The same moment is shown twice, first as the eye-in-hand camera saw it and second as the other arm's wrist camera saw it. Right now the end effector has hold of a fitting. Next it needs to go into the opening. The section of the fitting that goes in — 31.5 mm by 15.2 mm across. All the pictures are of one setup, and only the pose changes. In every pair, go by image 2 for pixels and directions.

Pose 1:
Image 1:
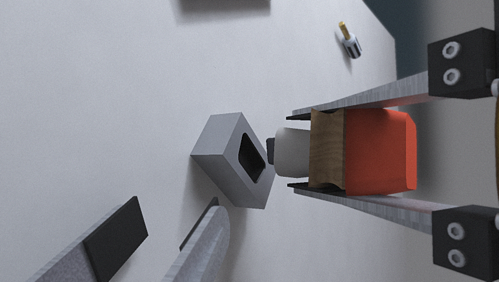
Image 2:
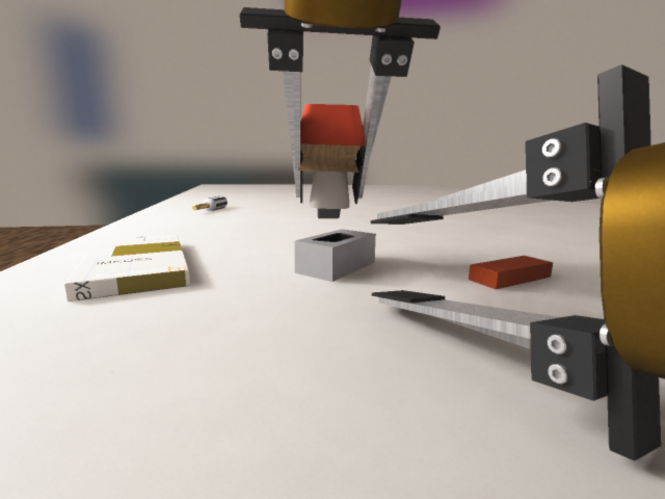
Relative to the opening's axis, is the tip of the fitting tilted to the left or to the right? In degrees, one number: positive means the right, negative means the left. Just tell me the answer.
-1
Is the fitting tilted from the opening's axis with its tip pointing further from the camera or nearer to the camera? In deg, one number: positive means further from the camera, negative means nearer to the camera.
3
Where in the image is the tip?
[329, 215]
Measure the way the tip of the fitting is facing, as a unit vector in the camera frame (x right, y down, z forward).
[-0.03, 0.96, 0.28]

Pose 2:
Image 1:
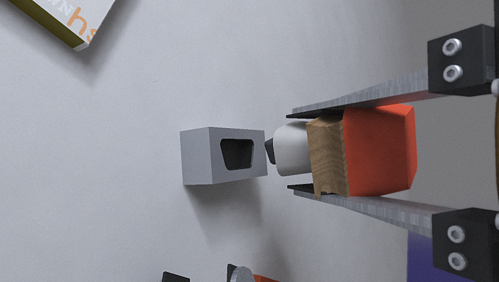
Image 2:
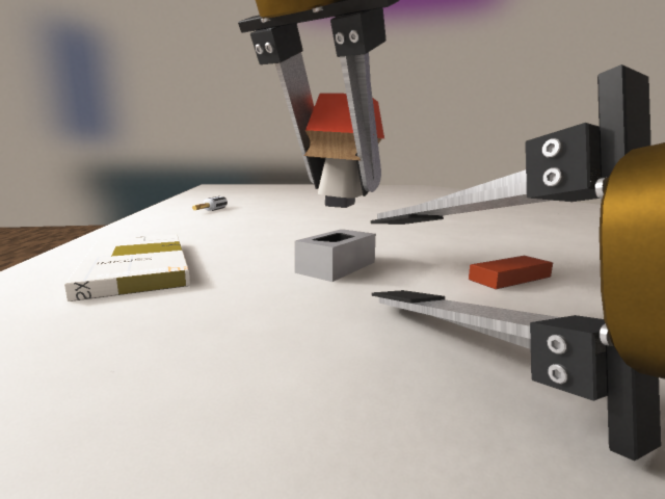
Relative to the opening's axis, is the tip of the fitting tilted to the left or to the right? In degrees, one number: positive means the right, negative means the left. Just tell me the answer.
-3
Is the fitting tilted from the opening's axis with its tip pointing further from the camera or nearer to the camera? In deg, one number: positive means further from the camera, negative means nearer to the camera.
2
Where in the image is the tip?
[341, 204]
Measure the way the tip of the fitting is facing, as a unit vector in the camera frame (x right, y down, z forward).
[-0.07, 0.96, 0.27]

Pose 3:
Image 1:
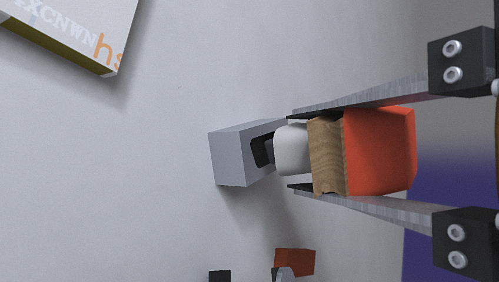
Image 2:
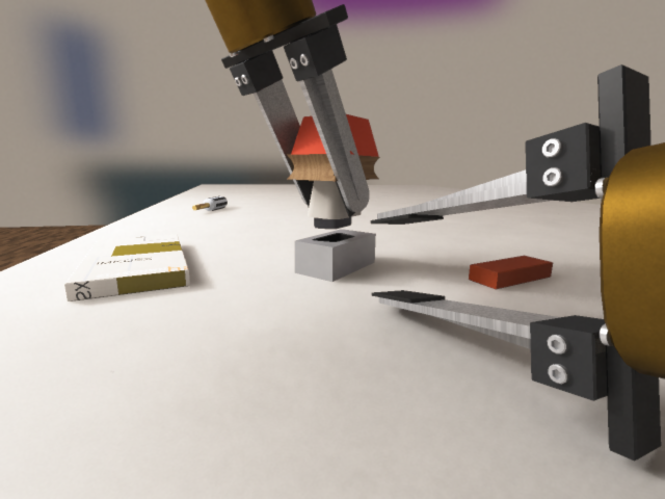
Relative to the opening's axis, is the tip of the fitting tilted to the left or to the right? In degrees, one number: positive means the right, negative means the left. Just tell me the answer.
0
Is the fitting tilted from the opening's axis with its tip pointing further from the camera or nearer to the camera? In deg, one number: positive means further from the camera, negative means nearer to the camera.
0
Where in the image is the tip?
[334, 226]
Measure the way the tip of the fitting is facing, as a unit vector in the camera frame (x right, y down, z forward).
[-0.01, 0.97, 0.23]

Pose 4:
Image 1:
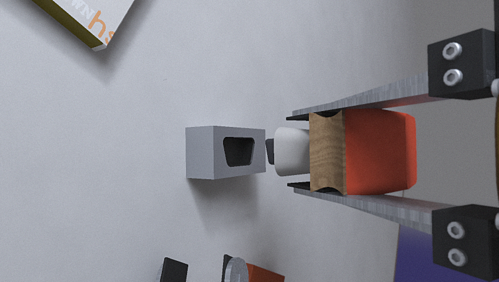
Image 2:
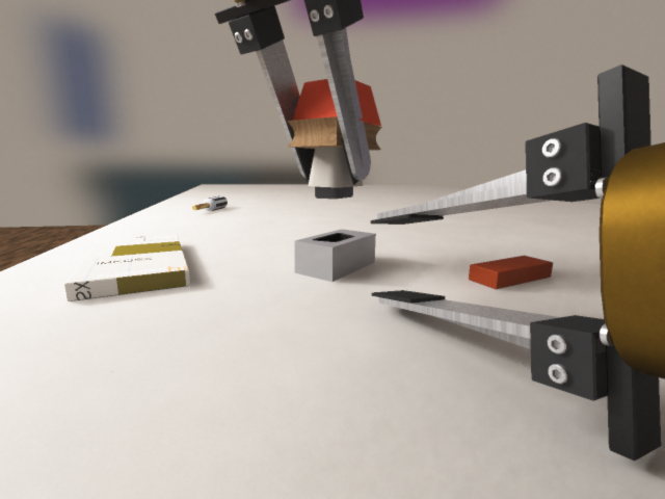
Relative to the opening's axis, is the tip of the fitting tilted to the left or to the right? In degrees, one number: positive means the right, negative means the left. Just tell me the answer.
0
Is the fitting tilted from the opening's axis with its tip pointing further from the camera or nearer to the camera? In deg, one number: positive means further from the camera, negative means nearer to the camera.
0
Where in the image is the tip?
[336, 197]
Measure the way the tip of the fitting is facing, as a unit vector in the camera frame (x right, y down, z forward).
[-0.01, 0.97, 0.23]

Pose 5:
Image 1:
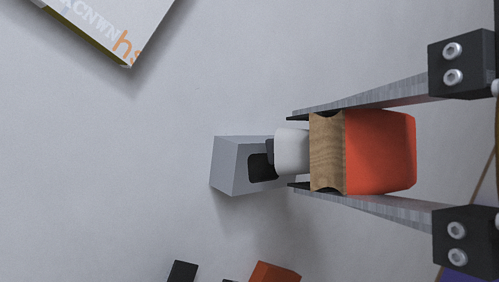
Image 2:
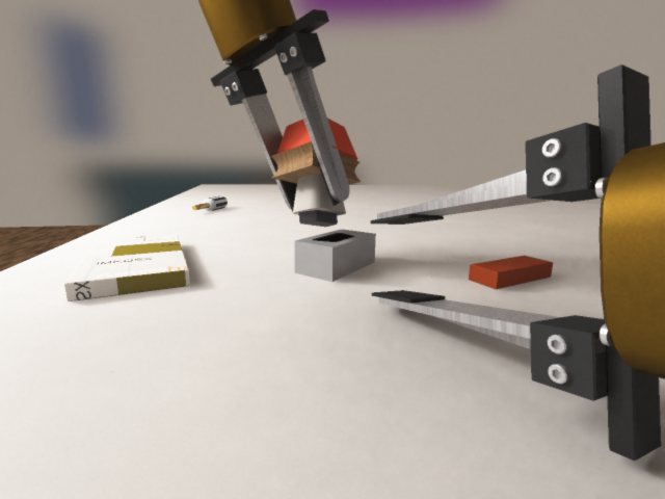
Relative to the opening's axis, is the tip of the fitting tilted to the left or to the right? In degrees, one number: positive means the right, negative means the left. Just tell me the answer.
4
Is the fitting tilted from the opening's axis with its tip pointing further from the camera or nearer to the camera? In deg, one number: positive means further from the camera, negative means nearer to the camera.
-18
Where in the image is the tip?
[320, 224]
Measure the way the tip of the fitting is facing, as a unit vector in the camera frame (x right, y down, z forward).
[0.05, 1.00, -0.09]

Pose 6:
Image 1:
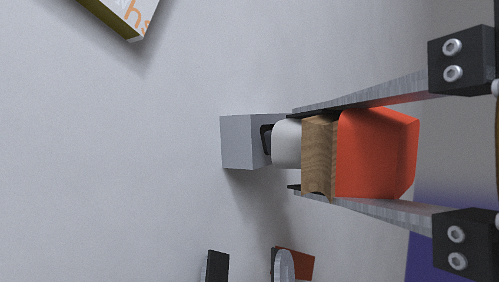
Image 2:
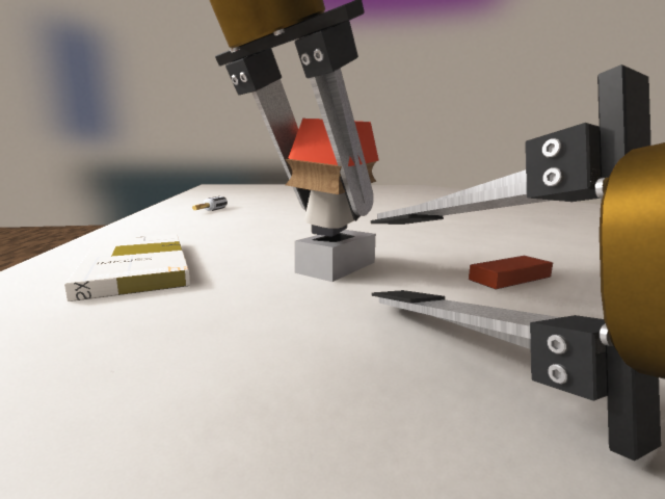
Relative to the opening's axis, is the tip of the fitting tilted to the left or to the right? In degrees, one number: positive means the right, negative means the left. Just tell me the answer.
-2
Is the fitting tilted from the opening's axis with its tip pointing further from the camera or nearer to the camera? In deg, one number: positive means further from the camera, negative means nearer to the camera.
8
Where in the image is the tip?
[331, 230]
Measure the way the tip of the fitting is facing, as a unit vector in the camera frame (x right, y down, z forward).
[-0.05, 0.93, 0.36]
